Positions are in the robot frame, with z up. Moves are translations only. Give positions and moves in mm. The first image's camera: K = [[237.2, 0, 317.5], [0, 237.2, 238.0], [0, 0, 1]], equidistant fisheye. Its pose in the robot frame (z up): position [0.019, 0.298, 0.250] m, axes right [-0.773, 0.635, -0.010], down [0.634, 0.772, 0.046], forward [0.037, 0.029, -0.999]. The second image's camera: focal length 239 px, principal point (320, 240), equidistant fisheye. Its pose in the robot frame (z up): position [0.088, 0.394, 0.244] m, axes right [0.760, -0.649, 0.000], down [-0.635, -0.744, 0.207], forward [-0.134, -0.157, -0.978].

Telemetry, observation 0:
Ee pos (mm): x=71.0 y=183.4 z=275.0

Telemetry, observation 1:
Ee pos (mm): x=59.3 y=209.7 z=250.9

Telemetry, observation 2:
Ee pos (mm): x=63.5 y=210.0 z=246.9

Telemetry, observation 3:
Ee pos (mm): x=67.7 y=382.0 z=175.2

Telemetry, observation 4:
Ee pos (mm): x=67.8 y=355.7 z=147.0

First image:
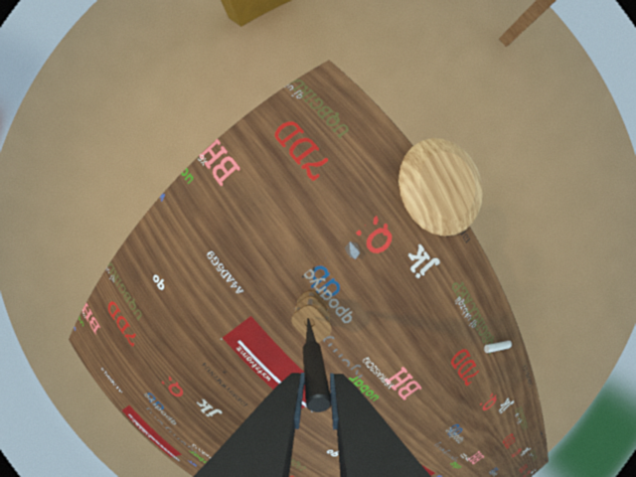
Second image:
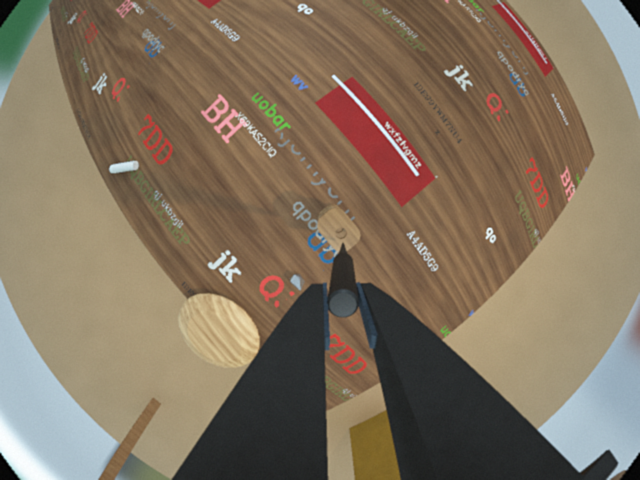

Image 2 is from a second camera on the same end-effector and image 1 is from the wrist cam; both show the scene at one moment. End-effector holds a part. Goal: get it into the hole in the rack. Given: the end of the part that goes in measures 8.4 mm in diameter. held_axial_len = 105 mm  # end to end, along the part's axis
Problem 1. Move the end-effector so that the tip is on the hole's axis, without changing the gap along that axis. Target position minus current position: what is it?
x=3.7 y=5.9 z=0.0
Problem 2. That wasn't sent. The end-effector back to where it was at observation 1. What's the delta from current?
x=-8.5 y=-146.0 z=103.9
